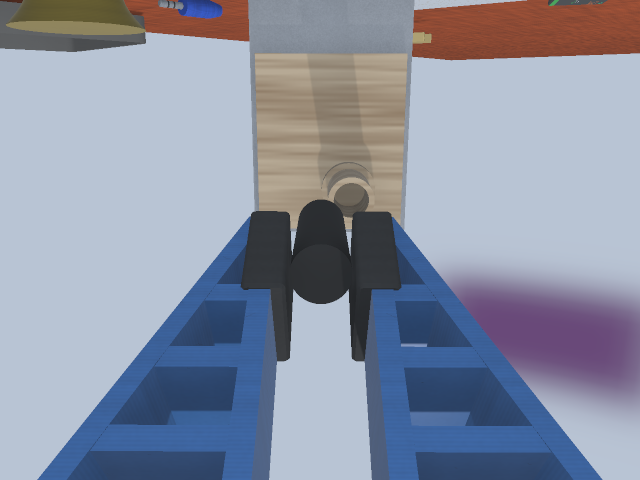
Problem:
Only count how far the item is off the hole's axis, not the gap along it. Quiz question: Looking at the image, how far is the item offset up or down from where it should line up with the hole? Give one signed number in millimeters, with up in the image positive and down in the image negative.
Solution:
+4.5 mm
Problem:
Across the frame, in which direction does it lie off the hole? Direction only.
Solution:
left
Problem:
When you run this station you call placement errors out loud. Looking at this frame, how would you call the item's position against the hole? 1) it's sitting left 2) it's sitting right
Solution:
1
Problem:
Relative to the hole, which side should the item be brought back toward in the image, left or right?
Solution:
Right
